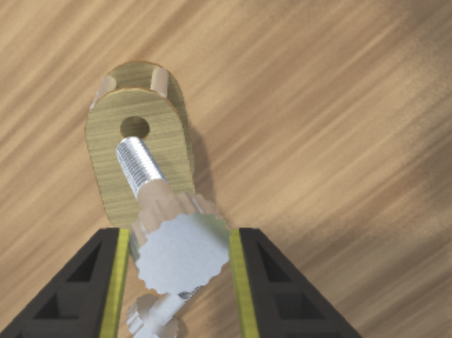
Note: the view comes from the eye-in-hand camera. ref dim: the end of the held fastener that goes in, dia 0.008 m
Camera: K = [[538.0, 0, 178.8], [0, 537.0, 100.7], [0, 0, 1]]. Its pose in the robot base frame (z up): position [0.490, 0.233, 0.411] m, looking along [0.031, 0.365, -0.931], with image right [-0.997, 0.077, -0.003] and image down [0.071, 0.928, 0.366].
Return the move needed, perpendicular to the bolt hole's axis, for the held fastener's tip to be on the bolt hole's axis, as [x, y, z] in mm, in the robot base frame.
[0.3, 1.3, 0.0]
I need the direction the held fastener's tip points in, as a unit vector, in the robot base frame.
[0.33, -0.08, -0.94]
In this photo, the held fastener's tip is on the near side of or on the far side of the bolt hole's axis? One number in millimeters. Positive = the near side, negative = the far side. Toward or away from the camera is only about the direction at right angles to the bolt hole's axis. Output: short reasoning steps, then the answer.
Tip at (130, 149), bolt hole at (134, 129)
Gap along the axis ≈ 15.2 mm
Pushed straight in, it lands at (135, 125)
Its miss has a component of 4.3 px to the near side
Scale that way ≈ 3.26 px/mm
Offset = 4.3 / 3.26 = 1.3 mm
Answer: 1.3
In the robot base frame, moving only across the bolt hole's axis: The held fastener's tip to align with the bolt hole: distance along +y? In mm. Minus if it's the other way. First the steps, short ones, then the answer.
Move right ≈ 0.1 mm, along [-0.96, 0.28, 0.00]
Move to the far side ≈ 1.3 mm, along [0.28, 0.96, 0.00]
y: 0.1 × 0.28 + 1.3 × 0.96 = 1.3 mm
Answer: 1.3
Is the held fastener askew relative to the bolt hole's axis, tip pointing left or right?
left
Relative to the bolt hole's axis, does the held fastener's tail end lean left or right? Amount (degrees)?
right, 20°
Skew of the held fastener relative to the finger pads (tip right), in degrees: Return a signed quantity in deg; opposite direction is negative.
-19
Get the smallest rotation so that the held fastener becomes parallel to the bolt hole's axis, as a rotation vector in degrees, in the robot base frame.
[5, 19, 0]
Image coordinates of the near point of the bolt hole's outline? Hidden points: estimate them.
(137, 116)
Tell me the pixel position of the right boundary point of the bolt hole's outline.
(149, 132)
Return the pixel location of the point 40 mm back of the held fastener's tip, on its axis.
(184, 251)
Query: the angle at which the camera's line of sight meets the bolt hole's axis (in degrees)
25°
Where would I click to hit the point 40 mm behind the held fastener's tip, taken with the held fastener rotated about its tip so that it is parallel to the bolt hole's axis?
(111, 248)
